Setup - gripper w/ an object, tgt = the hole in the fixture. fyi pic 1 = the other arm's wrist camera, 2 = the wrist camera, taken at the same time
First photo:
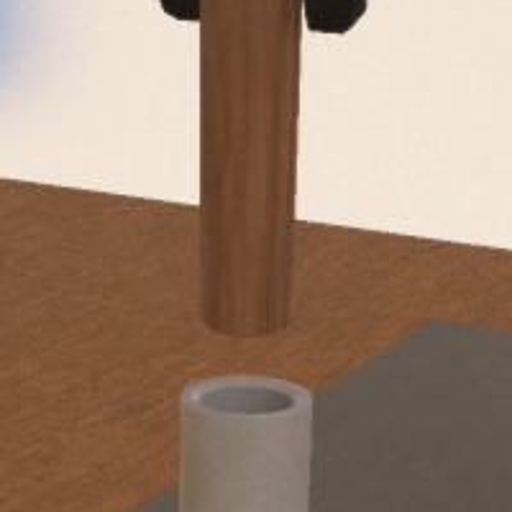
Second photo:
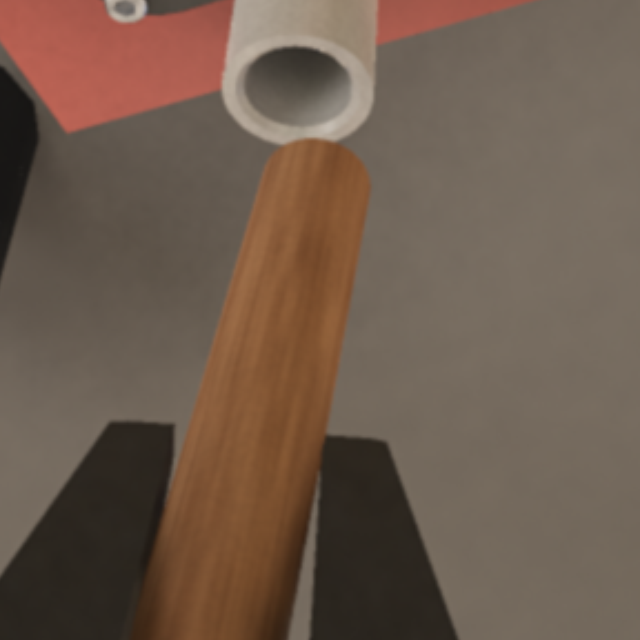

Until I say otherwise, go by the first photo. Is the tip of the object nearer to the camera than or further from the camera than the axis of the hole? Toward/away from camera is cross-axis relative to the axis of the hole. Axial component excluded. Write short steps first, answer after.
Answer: The first photo: tip at (246, 315), hole at (246, 395)
The second photo: tip at (316, 183), hole at (297, 92)
Let g be the gap along the axis, d the offset away from the first photo's camera, and s the offset to the right in the first photo
s ≈ -0.3 mm
In the first photo it looks 10.9 mm out along the axis: 0.95 g + 0.32 d = 10.9
In the second photo it looks 3.2 mm across the axis (right is positive): 0.49 d - 0.87 s = 3.2
Solving: g = 9.5 mm, d = 6.0 mm
So: further

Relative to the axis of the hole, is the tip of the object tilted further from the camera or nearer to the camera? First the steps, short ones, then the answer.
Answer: If it were straight, the object would be seen about 74° from end-on
It's seen about 62° from end-on
Its rear end leans 74 - 62 = 12° nearer to the camera, so its tip points further from the camera
So: further

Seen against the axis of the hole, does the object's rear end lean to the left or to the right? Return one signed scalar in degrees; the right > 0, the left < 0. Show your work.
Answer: Tip at (246, 315)
30 mm back along its center line: (249, 102)
If it were straight, that would be at (252, 90)
The difference has a component of 2.2 px to the left
At about 7.91 px/mm, that's 2.2 / 7.91 = 0.3 mm
Its rear end leans asin(0.3 / 30) = 1° that way, so its tip points to the right
So: -1
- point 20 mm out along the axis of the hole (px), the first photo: (250, 249)
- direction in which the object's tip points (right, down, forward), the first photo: [-0.03, 0.84, 0.54]
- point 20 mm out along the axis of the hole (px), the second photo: (285, 219)
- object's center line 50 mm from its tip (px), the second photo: (238, 513)
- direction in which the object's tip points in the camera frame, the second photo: [0.13, -0.51, 0.85]
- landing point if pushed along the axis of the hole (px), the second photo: (321, 126)
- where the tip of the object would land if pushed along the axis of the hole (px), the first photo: (244, 381)
